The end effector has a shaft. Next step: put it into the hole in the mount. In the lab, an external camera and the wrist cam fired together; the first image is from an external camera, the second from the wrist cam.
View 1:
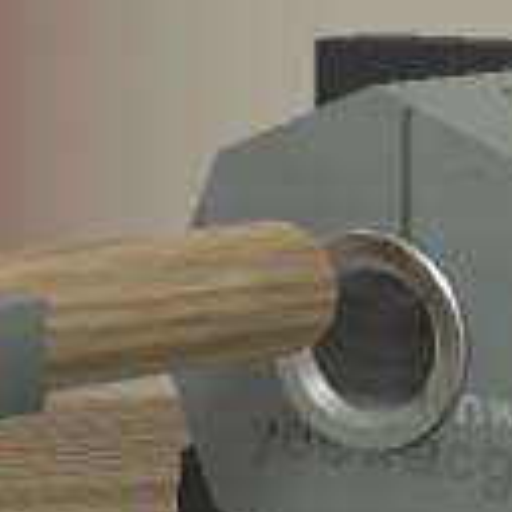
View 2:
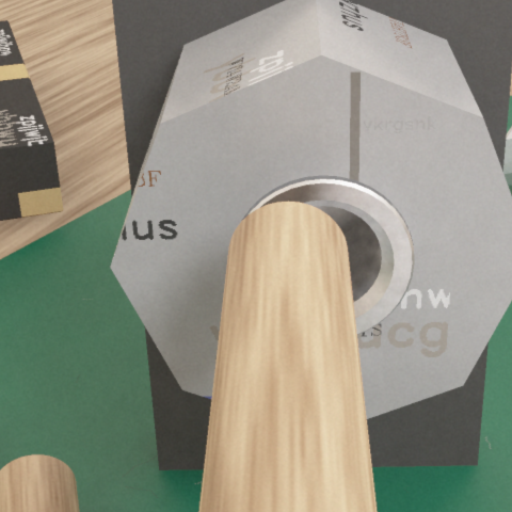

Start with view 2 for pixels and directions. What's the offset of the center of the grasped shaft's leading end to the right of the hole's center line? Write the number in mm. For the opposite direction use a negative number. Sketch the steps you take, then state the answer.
Tip at (288, 252), hole at (323, 265)
Gap along the axis ≈ 9.6 mm
Pushed straight in, it lands at (288, 222)
Its miss has a component of 33.4 px left
Scale that way ≈ 6.78 px/mm
Offset = 33.4 / 6.78 = 4.9 mm
Answer: -4.9
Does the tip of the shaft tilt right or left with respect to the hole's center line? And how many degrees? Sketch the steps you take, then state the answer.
Tip at (288, 252)
50 mm back along its center line: (288, 485)
If it were straight, that would be at (288, 489)
The difference has a component of 0.0 px right
At about 10.4 px/mm, that's 0.0 / 10.4 = 0.0 mm
Its tail end leans asin(0.0 / 50) = 0° that way
Answer: 0°
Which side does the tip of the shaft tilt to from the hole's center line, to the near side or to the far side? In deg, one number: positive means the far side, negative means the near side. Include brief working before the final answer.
If it were straight, the shaft would be seen about 27° from end-on
It's seen about 27° from end-on
Its tail end leans 27 - 27 = 0°
Answer: 0
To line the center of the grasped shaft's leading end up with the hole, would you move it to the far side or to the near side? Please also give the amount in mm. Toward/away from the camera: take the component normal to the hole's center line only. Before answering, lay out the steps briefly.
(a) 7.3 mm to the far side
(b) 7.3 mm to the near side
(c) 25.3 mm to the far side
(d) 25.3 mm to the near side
View 2: tip at (288, 252), hole at (323, 265)
View 1: tip at (284, 287), hole at (364, 342)
Let g be the gap along the axis, d the offset away from view 2's camera, and s the offset to the right in view 2
s ≈ -4.9 mm
In view 2 it looks -2.1 mm out along the axis: 0.47 g + 0.88 d + 0.03 s = -2.1
In view 1 it looks -8.2 mm across the axis (down is positive): 0.98 d + 0.22 s = -8.2
Solving: g = 9.5 mm, d = -7.3 mm
Answer: a
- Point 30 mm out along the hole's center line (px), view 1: (220, 367)
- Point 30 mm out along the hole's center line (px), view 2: (330, 377)
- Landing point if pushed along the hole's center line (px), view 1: (329, 280)
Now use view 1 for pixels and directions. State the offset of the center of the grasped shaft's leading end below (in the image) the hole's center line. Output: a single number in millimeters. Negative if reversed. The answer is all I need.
-8.1
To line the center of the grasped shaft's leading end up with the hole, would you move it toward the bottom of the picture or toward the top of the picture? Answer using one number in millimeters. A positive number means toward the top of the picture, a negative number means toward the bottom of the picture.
-8.1
